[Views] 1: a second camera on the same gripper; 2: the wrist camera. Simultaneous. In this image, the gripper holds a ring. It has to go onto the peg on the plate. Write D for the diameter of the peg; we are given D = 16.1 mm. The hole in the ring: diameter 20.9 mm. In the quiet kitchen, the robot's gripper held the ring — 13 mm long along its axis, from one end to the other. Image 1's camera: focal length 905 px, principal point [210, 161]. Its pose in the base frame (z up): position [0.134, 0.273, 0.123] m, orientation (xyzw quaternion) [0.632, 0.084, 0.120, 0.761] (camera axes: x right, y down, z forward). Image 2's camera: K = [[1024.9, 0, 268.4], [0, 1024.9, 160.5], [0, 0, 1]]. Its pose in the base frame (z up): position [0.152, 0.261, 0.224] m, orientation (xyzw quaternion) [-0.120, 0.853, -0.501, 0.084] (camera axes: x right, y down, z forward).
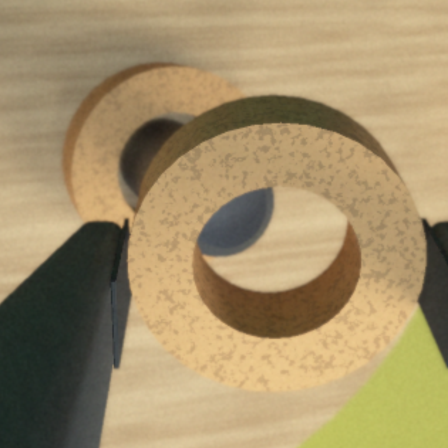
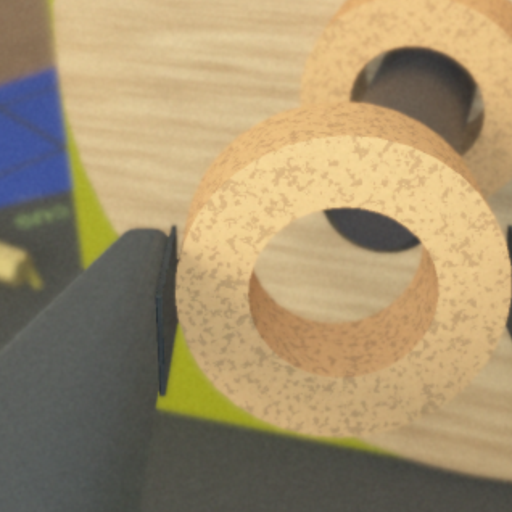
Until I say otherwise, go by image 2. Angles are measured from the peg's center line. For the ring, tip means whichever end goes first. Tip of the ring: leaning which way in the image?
Left

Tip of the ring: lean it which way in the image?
Right

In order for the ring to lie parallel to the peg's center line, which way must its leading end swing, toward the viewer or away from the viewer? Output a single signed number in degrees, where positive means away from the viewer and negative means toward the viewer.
-14.1

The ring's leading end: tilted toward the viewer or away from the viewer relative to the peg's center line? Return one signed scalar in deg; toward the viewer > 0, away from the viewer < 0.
-14.1
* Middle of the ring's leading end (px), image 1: [270, 223]
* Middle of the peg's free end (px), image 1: [227, 208]
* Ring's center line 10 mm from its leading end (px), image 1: [275, 255]
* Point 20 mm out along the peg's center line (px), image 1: [276, 243]
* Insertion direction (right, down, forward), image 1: [-0.29, -0.17, 0.94]
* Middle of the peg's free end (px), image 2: [376, 209]
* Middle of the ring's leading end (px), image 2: [336, 246]
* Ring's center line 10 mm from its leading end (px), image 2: [341, 283]
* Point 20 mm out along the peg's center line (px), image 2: [340, 300]
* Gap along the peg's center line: 9.9 mm
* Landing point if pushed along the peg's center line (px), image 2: [354, 205]
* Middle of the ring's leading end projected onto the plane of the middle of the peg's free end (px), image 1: [246, 207]
